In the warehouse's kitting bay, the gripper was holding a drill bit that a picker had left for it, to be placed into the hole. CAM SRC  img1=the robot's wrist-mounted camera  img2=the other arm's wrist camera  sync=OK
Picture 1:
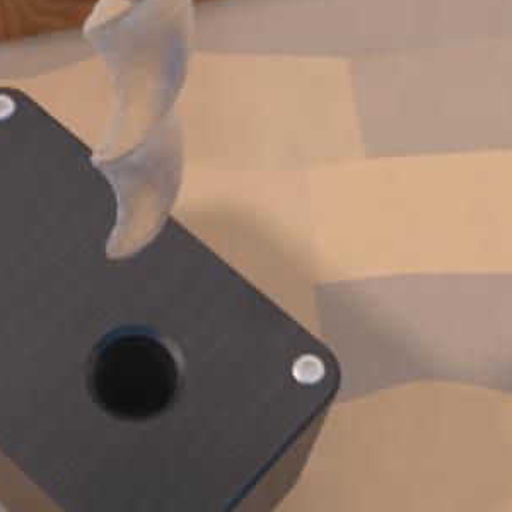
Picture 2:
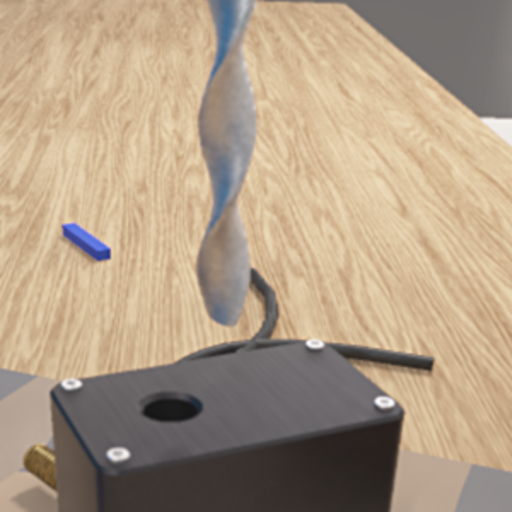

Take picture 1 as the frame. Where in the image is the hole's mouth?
[135, 372]
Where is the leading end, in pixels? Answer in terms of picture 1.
[137, 229]
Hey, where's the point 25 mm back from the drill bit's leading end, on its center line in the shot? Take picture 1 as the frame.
[137, 148]
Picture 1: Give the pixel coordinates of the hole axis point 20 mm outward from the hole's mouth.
[135, 328]
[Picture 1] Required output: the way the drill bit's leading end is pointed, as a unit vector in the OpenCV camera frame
[0.01, 0.45, 0.89]
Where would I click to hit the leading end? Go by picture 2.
[221, 316]
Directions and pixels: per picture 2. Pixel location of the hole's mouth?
[170, 406]
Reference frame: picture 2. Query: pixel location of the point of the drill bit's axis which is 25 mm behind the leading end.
[224, 205]
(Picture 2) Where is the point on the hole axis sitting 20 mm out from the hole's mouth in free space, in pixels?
[170, 330]
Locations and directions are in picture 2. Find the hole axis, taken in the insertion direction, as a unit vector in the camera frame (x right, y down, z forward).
[-0.04, 0.84, 0.54]
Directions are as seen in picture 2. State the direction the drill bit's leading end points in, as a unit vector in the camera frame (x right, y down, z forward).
[-0.04, 0.84, 0.54]
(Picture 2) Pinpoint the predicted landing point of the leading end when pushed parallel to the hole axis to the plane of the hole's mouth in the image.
[218, 418]
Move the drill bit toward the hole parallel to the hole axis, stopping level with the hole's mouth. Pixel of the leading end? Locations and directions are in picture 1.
[136, 296]
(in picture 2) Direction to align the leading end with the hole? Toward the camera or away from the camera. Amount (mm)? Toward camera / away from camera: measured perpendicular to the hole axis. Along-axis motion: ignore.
5.4 mm away
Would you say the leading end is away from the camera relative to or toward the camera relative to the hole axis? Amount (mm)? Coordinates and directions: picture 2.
5.4 mm toward
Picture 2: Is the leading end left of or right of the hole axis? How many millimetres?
11.5 mm right
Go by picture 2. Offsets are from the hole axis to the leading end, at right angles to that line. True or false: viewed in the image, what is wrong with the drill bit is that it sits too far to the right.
True
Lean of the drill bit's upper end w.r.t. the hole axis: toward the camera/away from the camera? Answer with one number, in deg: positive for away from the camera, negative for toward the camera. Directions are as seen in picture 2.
0
